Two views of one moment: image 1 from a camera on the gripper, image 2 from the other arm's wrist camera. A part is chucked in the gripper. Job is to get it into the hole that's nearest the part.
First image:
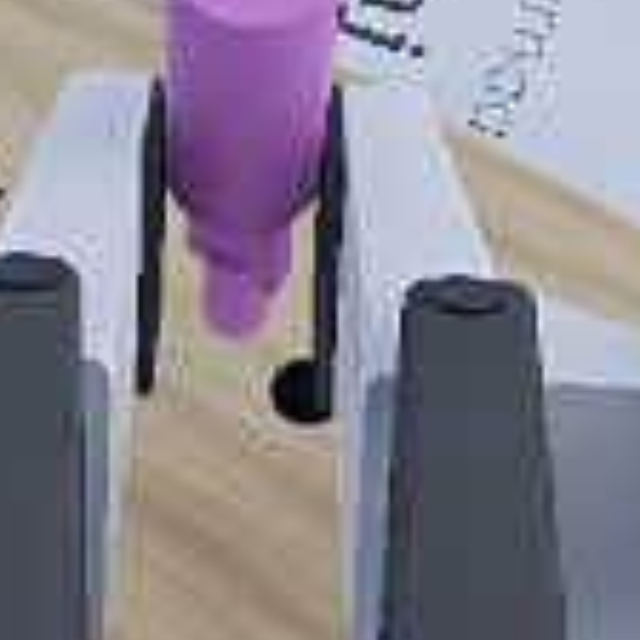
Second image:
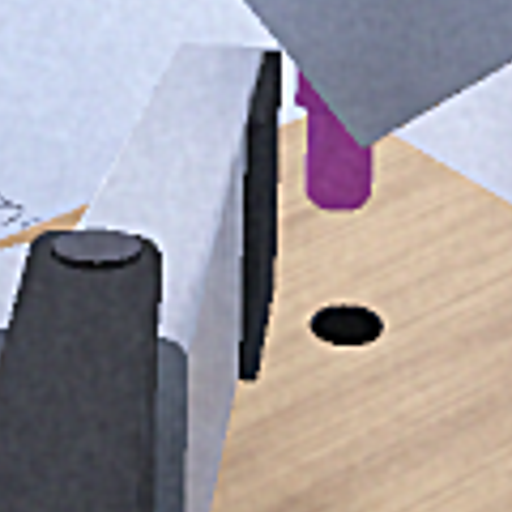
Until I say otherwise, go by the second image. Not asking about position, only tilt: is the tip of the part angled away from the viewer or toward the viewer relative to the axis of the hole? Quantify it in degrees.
0 deg
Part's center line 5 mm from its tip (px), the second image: (340, 140)
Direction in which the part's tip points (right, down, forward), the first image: [0.03, 0.55, 0.84]
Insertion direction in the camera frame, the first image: [0.03, 0.55, 0.84]
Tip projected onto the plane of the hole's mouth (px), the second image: (330, 367)
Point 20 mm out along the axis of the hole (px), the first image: (319, 283)
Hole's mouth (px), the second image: (346, 324)
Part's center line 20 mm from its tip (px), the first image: (241, 187)
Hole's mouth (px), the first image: (307, 391)
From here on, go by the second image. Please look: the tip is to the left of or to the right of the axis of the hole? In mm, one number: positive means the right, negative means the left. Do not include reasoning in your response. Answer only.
-1.1
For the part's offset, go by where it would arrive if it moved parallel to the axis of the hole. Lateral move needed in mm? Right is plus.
1.1 mm
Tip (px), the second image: (338, 196)
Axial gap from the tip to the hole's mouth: 16.0 mm
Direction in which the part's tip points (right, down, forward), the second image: [-0.02, 0.90, 0.43]
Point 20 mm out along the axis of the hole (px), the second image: (356, 112)
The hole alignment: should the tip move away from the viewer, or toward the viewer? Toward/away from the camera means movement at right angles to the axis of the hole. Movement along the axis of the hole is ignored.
Away
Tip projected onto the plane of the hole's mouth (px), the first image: (230, 395)
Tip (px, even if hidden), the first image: (235, 311)
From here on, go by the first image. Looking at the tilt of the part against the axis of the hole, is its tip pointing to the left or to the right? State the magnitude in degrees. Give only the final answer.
0 deg
